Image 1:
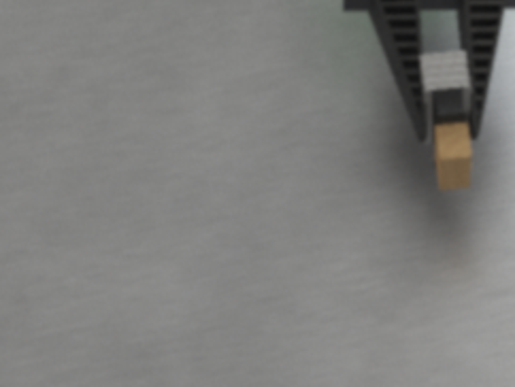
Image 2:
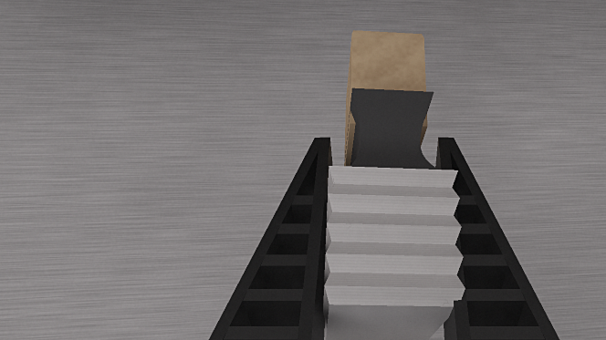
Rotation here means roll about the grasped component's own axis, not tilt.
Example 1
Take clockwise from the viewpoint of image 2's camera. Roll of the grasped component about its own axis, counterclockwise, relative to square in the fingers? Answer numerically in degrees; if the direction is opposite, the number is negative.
-6
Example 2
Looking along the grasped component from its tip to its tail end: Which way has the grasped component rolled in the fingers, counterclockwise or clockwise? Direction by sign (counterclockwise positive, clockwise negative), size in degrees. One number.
6
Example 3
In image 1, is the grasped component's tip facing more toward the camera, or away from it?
toward
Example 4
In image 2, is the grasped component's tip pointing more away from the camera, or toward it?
away
